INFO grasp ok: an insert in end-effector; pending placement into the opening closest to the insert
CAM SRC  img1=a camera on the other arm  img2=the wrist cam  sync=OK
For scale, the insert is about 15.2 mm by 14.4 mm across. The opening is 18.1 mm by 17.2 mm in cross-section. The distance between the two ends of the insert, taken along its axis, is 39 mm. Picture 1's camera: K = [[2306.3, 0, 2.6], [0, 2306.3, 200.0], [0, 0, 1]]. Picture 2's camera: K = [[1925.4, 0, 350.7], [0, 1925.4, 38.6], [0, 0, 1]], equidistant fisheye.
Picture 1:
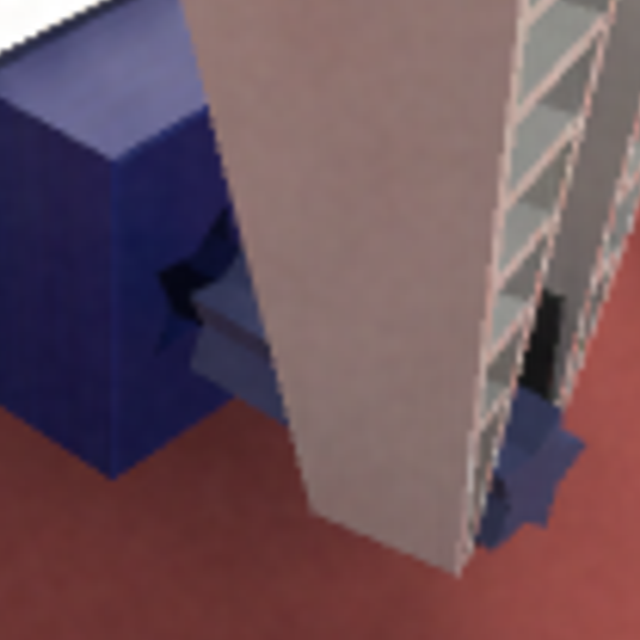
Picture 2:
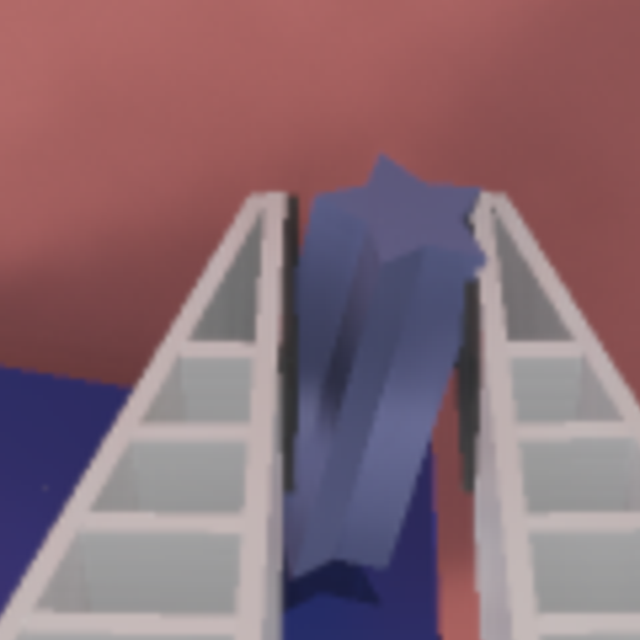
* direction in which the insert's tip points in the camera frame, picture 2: [-0.20, 0.82, 0.53]
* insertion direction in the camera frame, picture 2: [-0.20, 0.82, 0.53]
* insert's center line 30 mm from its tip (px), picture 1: [462, 438]
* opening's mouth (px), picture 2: [304, 552]
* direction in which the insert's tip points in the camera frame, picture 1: [-0.69, -0.41, 0.60]
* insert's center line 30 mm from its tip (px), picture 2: [386, 291]
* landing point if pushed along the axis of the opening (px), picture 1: [200, 286]
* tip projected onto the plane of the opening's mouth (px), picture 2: [310, 553]
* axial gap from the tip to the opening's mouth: 4.4 mm
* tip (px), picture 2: [319, 523]
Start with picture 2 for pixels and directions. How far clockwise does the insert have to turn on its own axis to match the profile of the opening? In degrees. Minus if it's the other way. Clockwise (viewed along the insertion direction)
0
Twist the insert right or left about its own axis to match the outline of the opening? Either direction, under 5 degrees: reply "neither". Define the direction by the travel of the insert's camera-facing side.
neither
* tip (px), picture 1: [231, 304]
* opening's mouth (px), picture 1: [204, 284]
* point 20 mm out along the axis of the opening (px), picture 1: [350, 369]
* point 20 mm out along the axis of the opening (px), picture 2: [346, 408]
